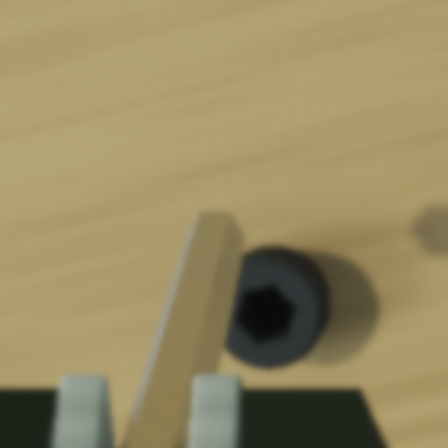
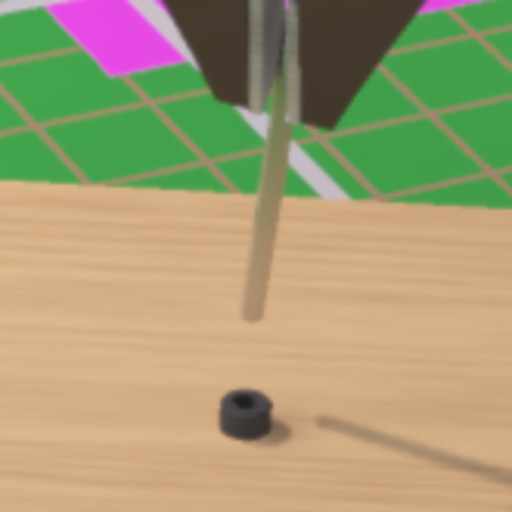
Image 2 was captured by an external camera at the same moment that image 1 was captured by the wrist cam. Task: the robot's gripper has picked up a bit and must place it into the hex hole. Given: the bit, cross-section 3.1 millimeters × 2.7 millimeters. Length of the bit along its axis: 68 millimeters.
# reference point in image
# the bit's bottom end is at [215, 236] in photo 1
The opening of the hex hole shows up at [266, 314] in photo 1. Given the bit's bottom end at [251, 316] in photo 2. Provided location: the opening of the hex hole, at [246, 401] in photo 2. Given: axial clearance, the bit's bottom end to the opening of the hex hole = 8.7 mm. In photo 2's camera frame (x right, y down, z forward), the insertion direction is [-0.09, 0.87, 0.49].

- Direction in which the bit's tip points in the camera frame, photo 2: [-0.17, 0.82, 0.55]
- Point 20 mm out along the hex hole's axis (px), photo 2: [255, 265]
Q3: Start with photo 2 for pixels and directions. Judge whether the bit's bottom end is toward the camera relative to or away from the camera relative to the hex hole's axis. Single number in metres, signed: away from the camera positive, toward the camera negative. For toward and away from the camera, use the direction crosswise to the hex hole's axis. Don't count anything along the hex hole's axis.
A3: 0.006
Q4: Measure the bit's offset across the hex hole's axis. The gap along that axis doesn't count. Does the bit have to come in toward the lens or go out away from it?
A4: in
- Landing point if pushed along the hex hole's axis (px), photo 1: [239, 211]
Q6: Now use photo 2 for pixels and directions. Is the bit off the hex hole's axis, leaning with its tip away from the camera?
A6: Yes
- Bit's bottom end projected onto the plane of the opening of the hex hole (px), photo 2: [247, 375]
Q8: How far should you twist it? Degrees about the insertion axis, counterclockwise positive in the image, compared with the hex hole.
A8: +14
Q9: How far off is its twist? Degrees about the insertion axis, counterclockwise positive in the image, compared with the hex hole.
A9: -14
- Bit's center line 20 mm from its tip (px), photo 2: [271, 188]
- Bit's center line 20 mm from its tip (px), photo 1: [189, 339]
